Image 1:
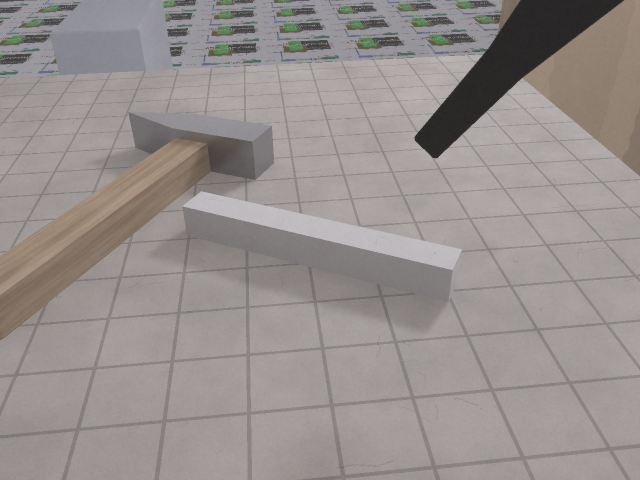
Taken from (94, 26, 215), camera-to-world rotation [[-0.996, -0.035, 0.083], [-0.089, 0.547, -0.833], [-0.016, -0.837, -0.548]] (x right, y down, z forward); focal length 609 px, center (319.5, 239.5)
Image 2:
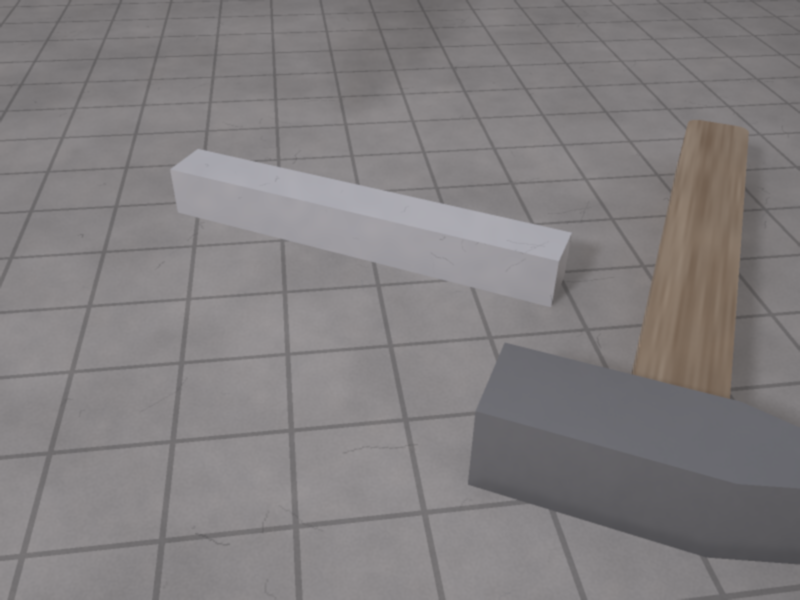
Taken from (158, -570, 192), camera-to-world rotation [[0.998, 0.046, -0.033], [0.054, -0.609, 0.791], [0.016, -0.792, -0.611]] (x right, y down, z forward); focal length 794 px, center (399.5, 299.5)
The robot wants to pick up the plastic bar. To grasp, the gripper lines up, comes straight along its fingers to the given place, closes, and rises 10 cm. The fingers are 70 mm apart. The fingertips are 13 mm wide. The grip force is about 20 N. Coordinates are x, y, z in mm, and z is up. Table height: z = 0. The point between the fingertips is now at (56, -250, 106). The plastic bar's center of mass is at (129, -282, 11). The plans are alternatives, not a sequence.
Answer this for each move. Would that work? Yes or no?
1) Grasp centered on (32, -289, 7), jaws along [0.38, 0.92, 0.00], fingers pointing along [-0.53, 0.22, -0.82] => No
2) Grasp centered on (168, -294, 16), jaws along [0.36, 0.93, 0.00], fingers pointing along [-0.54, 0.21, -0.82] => Yes
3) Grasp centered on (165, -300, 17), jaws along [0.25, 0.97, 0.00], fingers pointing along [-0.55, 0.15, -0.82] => Yes
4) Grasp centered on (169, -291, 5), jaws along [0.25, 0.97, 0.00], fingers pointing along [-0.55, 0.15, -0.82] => Yes
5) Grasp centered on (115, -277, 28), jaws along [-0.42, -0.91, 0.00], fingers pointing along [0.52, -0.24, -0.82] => No
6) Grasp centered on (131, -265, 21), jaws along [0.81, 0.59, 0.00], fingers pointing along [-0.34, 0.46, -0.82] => No
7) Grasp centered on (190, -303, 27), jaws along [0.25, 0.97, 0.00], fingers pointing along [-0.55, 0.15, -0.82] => No
